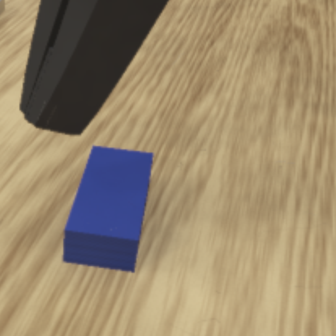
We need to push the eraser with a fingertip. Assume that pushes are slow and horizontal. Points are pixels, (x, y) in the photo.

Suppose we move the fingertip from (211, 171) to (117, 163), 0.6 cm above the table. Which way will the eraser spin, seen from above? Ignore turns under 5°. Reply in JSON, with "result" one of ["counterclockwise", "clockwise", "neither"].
{"result": "counterclockwise"}
